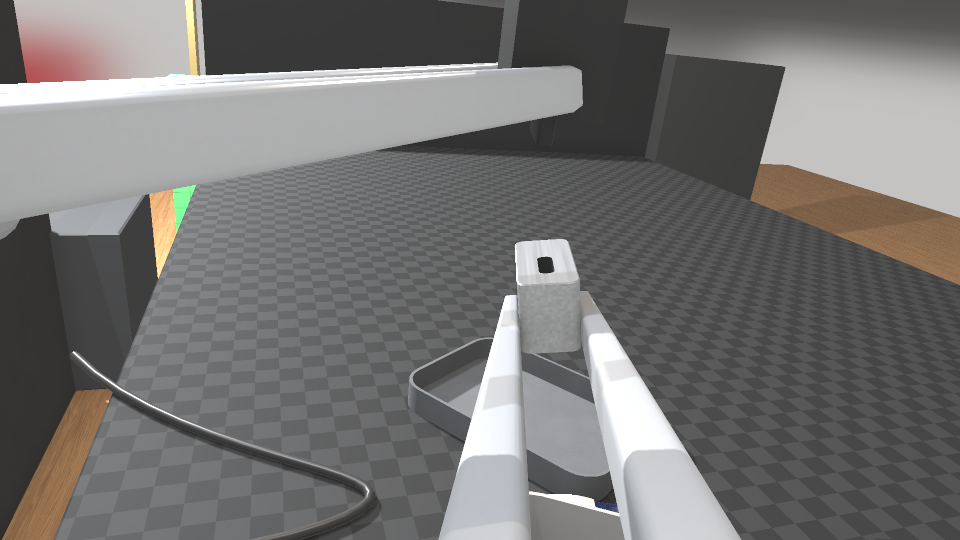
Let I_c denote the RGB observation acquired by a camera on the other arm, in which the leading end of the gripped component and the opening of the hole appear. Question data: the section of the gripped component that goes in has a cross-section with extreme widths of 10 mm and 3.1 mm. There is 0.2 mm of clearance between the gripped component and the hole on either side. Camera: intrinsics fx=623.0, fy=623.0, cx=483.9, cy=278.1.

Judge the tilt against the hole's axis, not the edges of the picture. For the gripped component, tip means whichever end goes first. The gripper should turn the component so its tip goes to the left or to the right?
So the tip goes to the right.
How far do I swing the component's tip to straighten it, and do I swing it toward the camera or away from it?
7.1°, toward the camera
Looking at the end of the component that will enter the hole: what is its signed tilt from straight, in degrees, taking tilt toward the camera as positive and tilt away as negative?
-7.1°
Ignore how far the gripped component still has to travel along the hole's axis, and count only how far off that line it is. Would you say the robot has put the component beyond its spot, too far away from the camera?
No
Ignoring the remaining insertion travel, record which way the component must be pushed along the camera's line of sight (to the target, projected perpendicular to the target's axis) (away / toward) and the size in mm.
Away, 12.1 mm
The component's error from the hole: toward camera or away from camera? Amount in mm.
Toward camera, 12.1 mm.
